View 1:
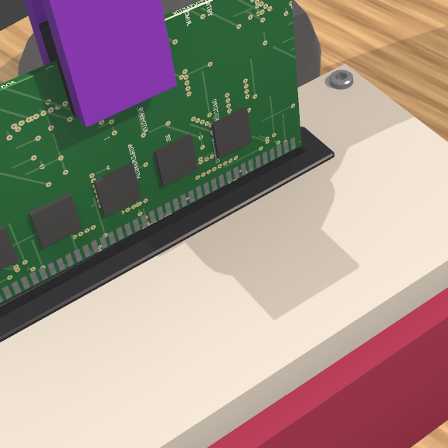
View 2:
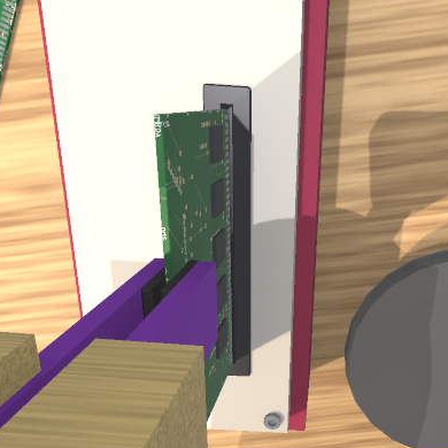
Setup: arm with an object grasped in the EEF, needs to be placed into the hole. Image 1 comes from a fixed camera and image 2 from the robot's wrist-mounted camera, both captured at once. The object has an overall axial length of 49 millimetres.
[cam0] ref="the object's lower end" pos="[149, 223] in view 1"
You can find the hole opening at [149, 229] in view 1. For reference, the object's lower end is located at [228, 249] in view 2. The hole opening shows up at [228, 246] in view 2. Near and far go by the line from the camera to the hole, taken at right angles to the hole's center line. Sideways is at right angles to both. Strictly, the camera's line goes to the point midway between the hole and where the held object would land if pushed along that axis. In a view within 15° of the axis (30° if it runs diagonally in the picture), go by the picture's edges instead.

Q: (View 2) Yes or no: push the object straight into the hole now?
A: Yes. It's lined up and straight, so push it straight in.
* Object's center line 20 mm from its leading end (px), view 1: [132, 157]
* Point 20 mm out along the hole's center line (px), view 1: [130, 163]
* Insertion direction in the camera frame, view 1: [0.01, 0.66, 0.75]
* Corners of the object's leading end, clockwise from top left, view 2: [222, 116], [228, 116], [232, 359], [227, 359]
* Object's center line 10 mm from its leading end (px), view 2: [219, 259]
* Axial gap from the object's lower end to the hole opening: 1.8 mm
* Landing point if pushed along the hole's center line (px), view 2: [229, 247]
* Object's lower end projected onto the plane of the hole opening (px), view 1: [150, 228]
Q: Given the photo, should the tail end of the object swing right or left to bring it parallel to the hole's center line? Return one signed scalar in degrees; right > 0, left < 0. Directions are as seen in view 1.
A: -1
